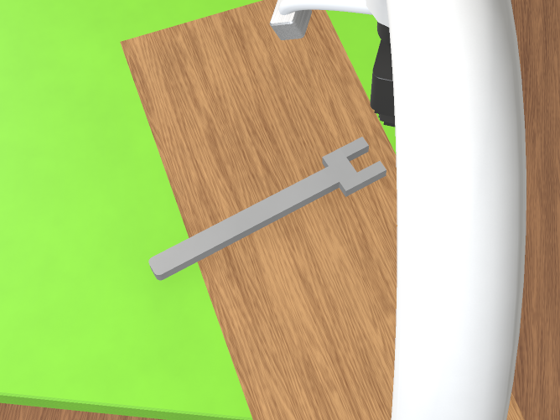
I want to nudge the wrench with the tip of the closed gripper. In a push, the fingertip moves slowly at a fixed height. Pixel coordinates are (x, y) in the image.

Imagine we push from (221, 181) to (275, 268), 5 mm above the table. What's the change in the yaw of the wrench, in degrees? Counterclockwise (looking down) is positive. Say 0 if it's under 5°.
36

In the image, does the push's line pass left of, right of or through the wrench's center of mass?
Left of it

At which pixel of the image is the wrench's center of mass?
(277, 206)

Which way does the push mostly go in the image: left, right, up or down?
down
